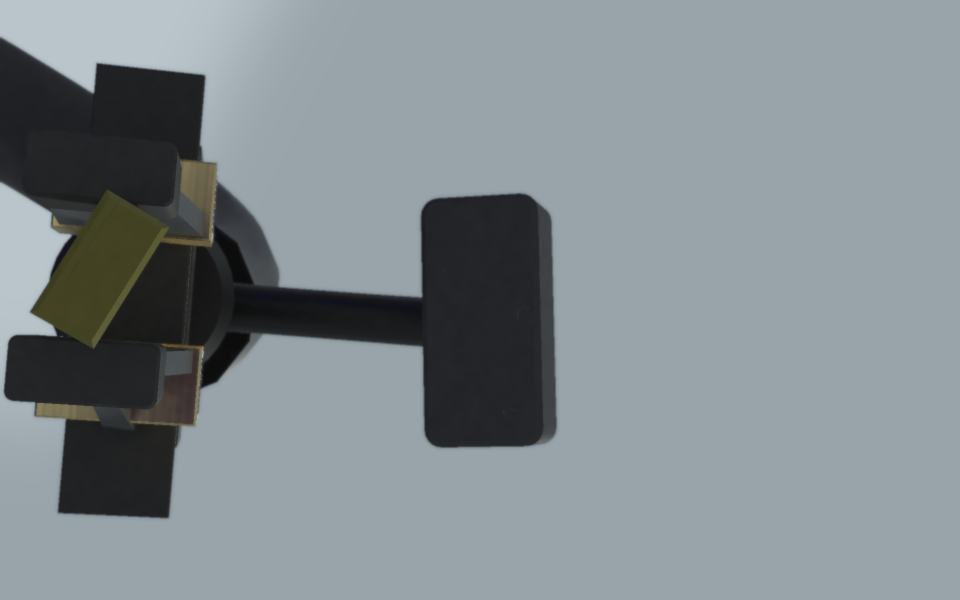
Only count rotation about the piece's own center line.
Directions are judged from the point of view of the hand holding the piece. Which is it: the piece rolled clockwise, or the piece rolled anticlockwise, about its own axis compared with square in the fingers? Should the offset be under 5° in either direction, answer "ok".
anticlockwise
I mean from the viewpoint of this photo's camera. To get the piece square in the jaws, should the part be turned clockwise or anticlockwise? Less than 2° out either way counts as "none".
anticlockwise
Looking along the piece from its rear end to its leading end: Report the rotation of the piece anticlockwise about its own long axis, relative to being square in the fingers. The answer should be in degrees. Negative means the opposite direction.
26
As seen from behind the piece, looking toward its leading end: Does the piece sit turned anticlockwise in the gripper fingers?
yes
